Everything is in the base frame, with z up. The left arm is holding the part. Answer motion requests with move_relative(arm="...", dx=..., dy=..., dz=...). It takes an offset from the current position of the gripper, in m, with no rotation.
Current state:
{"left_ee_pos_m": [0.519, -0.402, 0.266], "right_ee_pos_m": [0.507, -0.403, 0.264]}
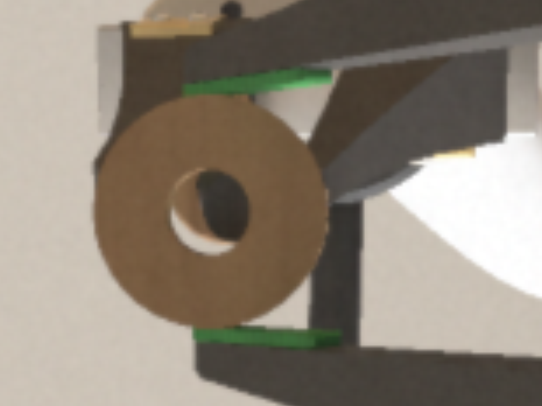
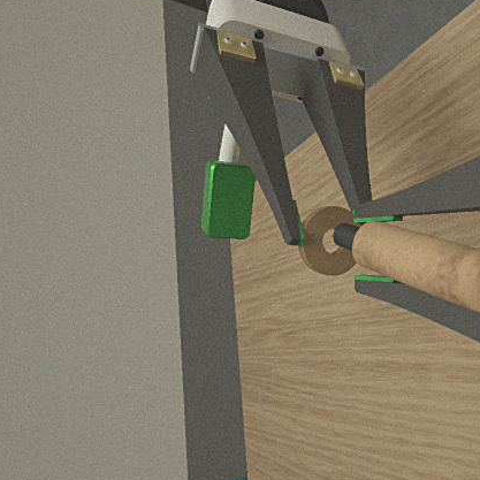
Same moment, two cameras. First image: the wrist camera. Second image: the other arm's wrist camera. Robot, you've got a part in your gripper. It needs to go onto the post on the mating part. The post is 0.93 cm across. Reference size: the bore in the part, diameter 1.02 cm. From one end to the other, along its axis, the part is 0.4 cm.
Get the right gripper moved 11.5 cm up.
move_relative(arm="right", dx=0.000, dy=0.000, dz=0.115)
